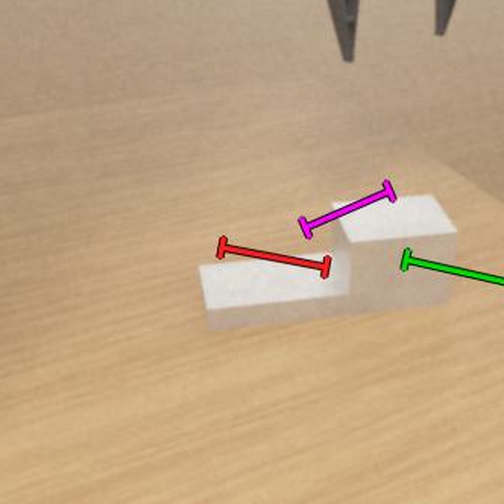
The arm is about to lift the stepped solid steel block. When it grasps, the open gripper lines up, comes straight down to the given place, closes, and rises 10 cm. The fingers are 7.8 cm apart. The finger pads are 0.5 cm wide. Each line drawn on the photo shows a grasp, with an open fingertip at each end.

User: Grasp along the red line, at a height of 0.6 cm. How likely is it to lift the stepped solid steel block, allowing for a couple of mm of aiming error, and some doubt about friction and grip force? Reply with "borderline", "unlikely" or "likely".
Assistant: unlikely
